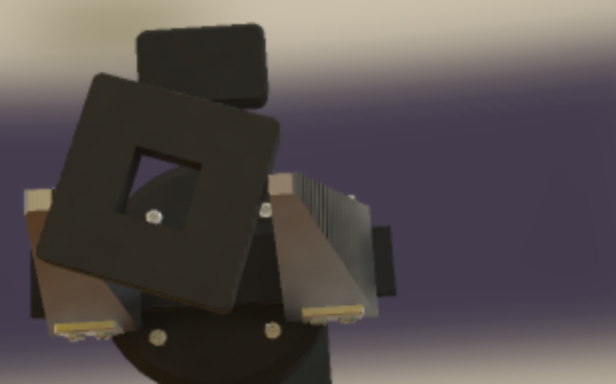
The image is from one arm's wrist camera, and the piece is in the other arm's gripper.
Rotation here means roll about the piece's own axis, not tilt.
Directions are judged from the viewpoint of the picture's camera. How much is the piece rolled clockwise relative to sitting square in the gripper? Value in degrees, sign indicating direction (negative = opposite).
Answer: +19.3
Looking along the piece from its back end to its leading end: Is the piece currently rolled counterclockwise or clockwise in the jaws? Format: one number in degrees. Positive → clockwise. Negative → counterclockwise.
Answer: -19.3
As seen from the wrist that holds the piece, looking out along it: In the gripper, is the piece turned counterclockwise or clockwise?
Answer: Counterclockwise
